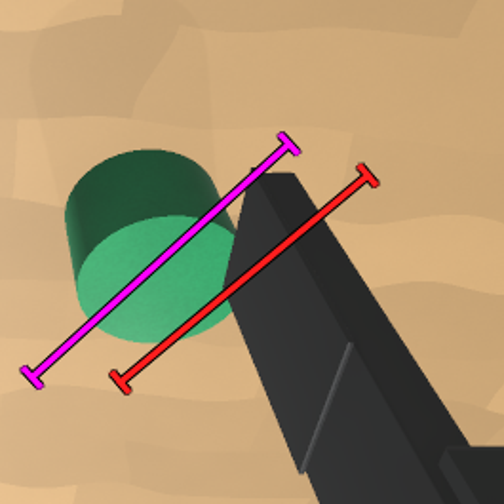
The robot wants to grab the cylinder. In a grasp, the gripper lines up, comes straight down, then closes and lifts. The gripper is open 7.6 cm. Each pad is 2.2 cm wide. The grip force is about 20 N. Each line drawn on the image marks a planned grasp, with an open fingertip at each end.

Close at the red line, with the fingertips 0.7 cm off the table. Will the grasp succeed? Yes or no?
No
